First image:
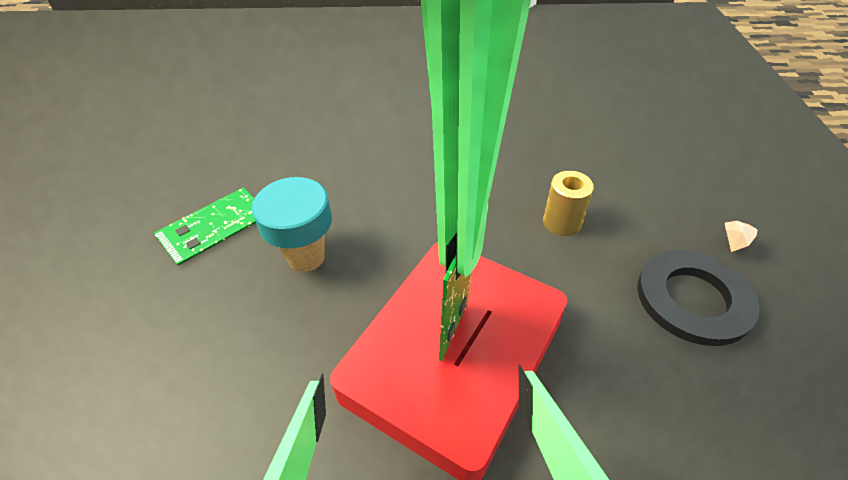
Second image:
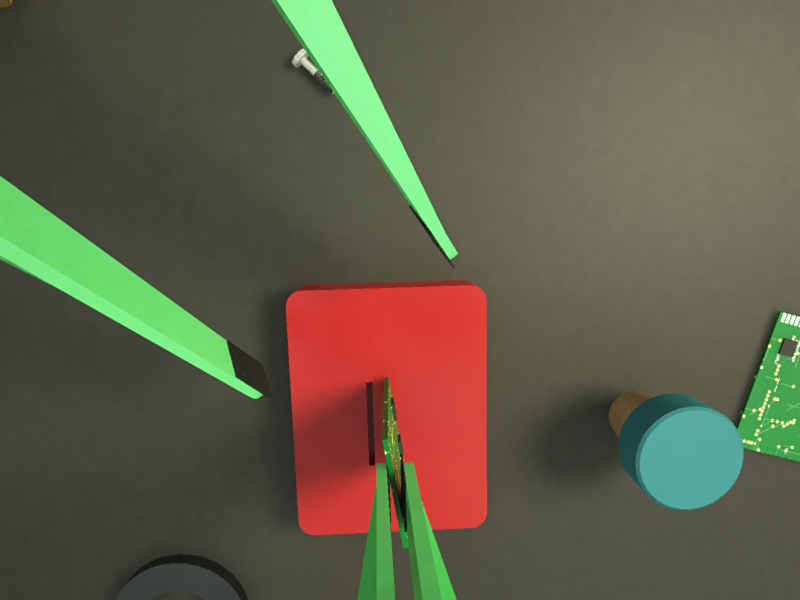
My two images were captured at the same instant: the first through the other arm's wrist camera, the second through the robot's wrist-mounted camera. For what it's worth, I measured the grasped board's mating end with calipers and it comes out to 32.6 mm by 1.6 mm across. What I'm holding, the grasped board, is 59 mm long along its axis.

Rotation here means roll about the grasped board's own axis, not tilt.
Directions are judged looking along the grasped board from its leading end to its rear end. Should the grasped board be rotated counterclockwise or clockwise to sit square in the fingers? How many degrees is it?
Counterclockwise, 8°
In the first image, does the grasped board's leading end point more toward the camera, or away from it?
Away
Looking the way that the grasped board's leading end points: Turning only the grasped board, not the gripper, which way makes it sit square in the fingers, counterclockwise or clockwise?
Clockwise
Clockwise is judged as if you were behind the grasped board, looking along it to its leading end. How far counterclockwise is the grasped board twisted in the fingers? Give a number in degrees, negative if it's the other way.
8
